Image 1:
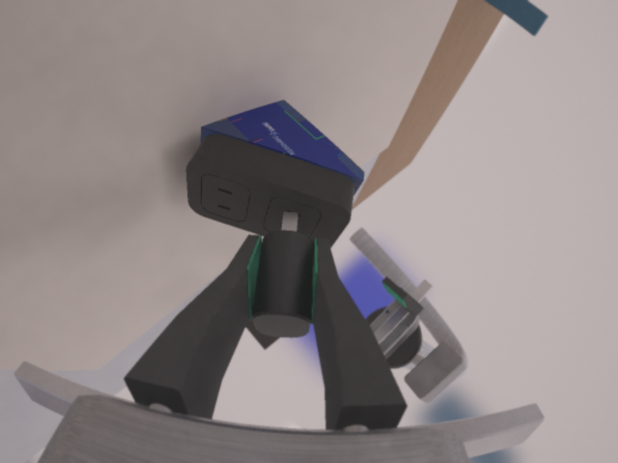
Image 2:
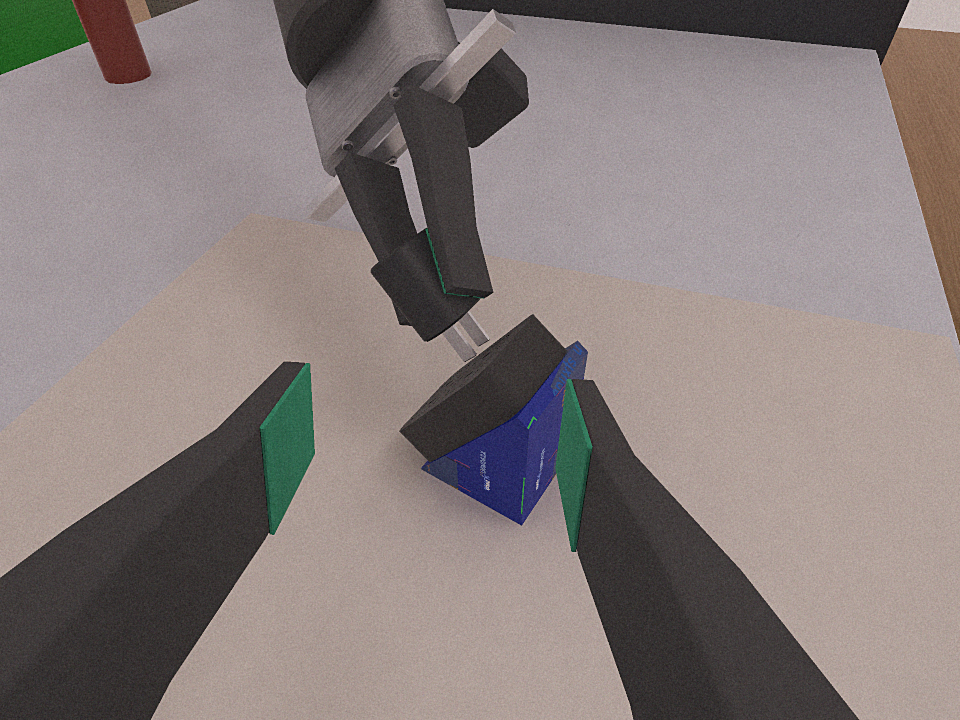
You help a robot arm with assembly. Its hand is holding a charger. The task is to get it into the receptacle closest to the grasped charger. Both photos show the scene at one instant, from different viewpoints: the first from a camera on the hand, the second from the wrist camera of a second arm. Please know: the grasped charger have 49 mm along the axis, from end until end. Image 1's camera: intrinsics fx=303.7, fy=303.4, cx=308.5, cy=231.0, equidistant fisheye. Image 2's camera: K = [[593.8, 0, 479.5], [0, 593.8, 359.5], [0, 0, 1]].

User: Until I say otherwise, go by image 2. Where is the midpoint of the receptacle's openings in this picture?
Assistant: (477, 365)
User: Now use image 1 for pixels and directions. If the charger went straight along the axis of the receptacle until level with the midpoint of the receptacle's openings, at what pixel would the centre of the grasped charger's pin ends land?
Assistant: (292, 214)
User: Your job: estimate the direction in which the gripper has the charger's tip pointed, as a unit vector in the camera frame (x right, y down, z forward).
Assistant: [0.04, -0.82, 0.57]
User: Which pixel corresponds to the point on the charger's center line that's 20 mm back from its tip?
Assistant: (287, 259)
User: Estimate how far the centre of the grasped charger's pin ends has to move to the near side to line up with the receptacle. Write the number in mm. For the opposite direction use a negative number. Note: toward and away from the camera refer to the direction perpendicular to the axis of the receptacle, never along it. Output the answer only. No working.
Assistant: -5.1
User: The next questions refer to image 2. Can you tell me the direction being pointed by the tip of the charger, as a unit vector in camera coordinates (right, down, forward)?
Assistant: [0.60, 0.78, 0.18]
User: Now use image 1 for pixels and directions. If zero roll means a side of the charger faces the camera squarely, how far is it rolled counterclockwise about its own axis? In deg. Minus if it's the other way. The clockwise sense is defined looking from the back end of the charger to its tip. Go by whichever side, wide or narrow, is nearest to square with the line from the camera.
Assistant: 3
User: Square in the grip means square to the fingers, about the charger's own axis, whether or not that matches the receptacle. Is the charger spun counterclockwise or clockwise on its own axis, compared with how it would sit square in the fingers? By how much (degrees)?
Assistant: 0 degrees
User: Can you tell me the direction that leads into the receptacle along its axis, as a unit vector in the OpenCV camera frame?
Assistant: [0.18, -0.80, 0.57]
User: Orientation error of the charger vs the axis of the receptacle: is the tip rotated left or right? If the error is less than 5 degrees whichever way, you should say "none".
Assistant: Left
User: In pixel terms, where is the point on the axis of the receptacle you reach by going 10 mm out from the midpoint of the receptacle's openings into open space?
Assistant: (285, 238)
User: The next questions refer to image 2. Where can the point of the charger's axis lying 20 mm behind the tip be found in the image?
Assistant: (446, 310)
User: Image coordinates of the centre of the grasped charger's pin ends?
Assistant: (477, 350)
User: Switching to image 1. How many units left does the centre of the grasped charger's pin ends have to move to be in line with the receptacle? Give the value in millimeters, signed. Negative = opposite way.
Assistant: 0.1
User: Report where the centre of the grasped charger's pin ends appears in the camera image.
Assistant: (290, 221)
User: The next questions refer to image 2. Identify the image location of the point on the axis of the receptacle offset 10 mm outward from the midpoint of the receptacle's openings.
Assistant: (459, 346)
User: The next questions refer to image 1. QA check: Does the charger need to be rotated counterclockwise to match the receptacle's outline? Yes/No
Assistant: No
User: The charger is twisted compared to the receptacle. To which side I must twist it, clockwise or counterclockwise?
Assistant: Clockwise
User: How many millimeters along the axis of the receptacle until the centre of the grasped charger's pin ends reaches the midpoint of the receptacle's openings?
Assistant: 3.7 mm
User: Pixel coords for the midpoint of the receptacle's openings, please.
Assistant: (290, 221)
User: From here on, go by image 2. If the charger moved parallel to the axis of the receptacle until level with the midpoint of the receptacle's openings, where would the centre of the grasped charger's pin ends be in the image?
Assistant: (484, 357)
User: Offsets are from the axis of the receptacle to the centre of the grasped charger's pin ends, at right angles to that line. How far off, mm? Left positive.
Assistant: -3.9 mm
